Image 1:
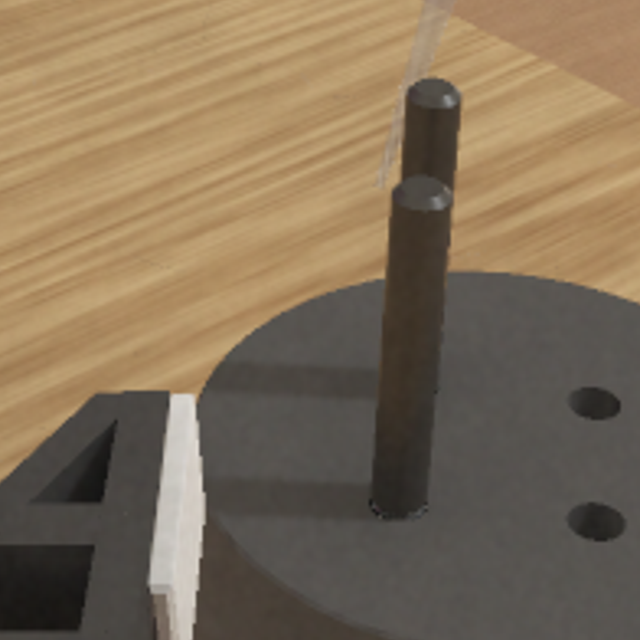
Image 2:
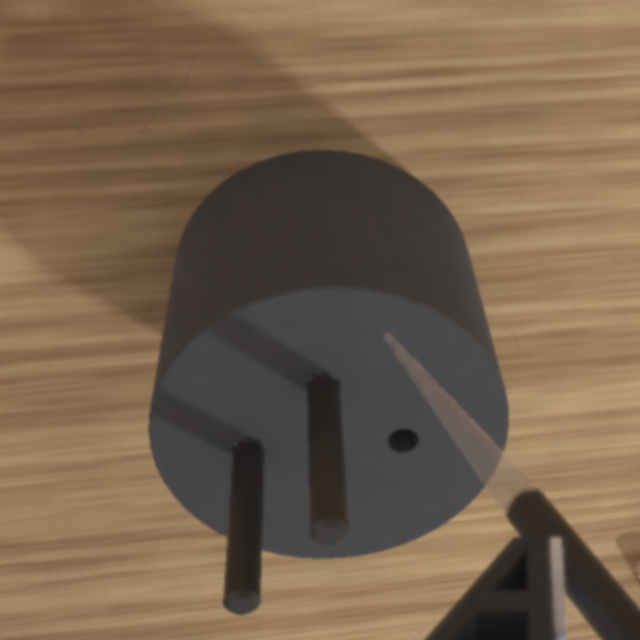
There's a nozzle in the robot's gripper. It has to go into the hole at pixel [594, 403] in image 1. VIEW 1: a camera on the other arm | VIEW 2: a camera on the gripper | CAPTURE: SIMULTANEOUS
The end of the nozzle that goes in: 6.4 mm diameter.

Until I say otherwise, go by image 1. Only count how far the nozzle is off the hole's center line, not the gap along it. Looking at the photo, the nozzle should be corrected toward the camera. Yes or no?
Yes

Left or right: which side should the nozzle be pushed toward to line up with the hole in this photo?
right

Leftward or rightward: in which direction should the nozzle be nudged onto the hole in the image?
Rightward

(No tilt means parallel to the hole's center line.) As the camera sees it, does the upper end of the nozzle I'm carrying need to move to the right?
No

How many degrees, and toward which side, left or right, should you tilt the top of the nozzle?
12.9 degrees, left

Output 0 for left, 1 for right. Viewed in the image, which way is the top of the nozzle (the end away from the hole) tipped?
1

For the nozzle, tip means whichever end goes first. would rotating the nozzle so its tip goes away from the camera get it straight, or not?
yes

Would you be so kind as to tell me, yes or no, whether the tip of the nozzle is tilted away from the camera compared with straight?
No

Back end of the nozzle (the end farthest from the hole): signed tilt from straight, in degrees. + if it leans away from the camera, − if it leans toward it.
15.4°
